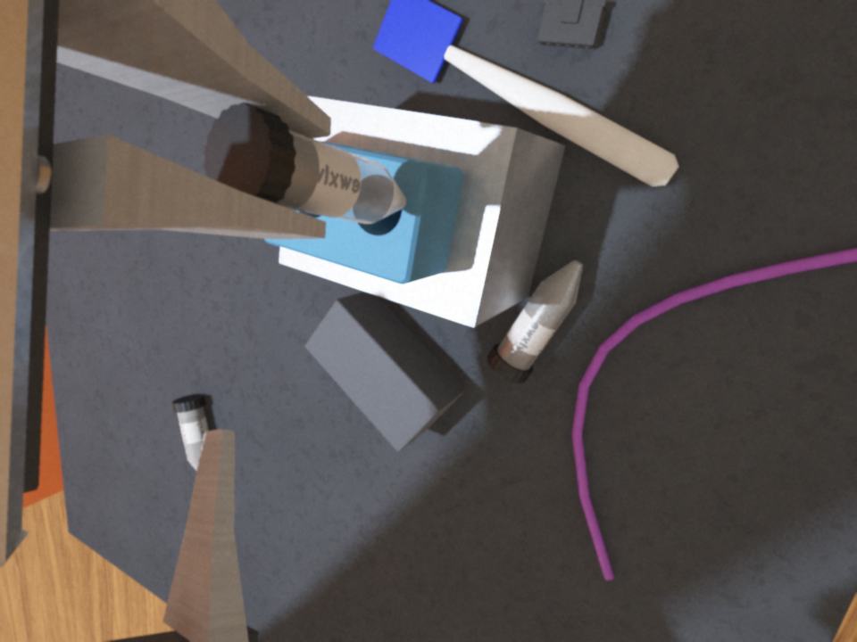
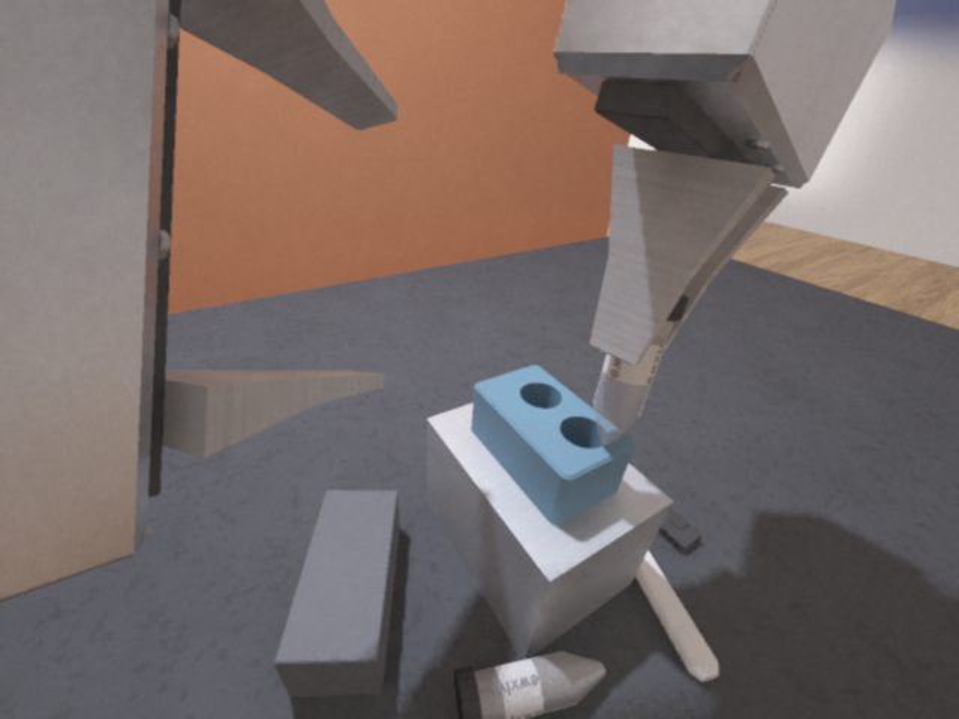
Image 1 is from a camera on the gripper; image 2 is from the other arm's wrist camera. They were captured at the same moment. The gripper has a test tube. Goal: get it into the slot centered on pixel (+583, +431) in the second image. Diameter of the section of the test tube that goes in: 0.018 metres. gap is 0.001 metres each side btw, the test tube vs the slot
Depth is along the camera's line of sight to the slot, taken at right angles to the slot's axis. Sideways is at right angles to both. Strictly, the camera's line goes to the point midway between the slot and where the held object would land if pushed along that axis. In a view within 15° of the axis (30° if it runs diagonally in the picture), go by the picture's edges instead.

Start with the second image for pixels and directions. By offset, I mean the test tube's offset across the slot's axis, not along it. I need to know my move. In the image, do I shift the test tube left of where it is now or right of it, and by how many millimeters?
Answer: Left of it, 9 mm

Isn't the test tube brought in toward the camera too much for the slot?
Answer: Yes

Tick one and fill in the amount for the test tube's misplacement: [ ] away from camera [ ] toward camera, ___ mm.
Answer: Toward camera, 3 mm

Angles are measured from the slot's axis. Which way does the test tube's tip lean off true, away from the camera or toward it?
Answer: Toward
